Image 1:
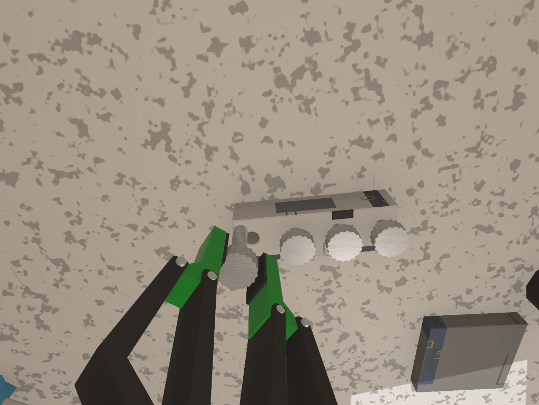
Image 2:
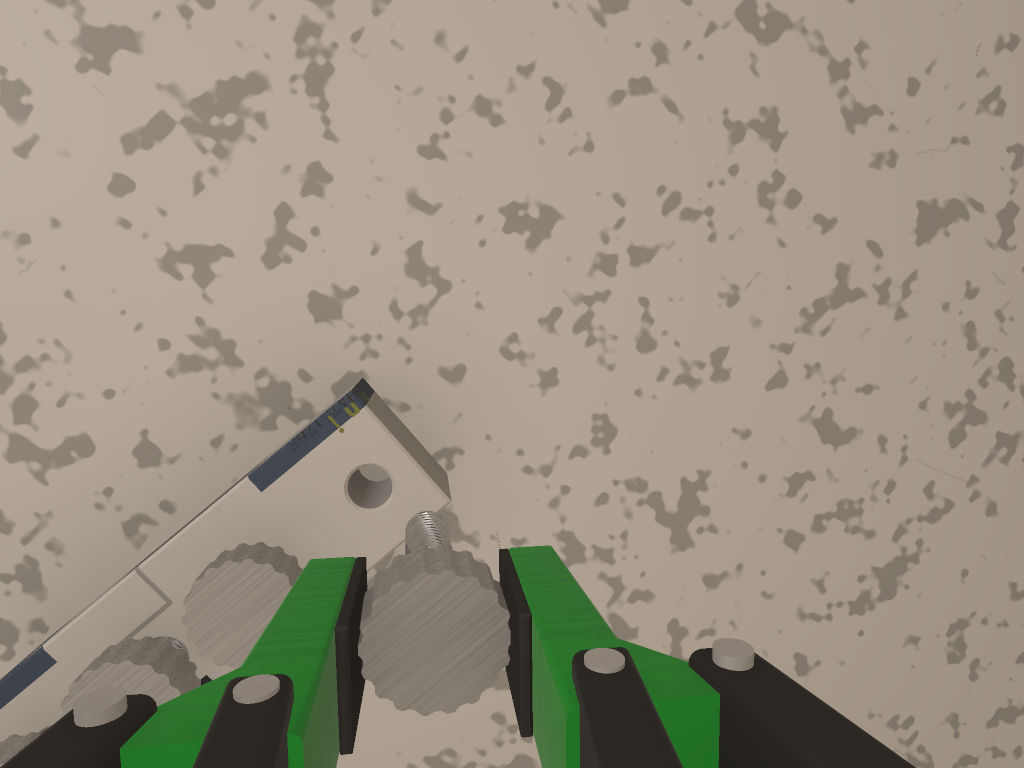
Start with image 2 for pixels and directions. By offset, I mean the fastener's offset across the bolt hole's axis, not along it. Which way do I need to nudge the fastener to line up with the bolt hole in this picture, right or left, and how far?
Left, 14.3 mm
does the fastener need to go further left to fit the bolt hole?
yes
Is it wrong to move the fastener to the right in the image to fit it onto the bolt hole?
Yes
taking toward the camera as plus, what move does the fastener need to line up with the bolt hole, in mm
+5.2 mm
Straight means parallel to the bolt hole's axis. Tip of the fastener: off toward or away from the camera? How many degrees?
Toward, 2°
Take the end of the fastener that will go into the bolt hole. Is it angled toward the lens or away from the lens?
Toward the lens
